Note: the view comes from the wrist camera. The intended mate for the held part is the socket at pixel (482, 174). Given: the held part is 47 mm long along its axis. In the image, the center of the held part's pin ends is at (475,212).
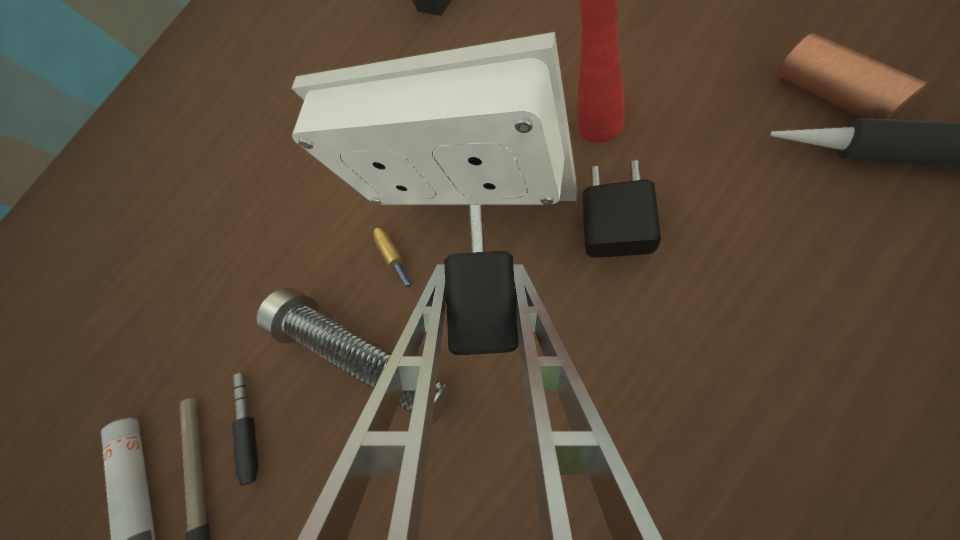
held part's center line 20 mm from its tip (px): (478,269)
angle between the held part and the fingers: 50 deg
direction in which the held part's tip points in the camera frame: [-0.06, -0.99, 0.10]
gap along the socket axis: 24 mm
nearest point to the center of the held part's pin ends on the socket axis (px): (472,228)
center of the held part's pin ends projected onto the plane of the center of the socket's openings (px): (486,153)
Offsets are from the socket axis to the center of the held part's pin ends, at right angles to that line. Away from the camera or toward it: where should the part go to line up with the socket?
Away from it
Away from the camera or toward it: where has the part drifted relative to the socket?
Toward it
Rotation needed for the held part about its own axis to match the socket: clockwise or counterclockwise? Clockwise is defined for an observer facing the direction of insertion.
counterclockwise
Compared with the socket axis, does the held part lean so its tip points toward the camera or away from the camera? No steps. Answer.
toward
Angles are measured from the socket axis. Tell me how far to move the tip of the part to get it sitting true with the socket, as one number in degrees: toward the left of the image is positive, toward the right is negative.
-13°
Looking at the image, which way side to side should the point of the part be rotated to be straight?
Right
